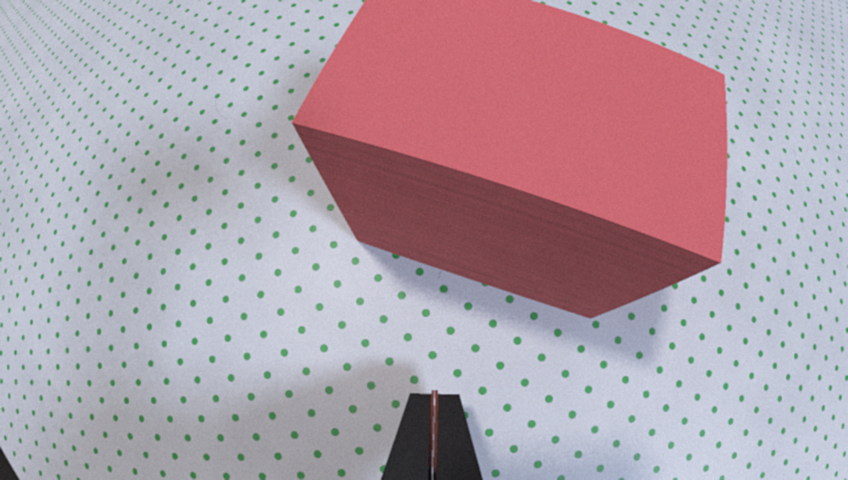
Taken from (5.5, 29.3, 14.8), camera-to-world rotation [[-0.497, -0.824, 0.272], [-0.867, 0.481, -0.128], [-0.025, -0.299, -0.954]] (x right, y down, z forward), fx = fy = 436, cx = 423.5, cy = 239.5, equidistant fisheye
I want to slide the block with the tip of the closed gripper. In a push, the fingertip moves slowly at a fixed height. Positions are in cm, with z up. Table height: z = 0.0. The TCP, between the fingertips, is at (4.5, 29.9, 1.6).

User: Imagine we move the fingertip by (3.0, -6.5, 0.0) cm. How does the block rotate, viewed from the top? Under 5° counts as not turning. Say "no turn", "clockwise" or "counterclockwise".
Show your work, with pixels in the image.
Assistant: The push goes from (434, 410) to (557, 222).
In the image, it goes mostly up.
The center of mass is at (512, 168). Projected to the push's height, it's at (500, 200).
The push's line passes right of the center of mass.
Pushing up, right of the center of mass, turns it counterclockwise.
Answer: counterclockwise
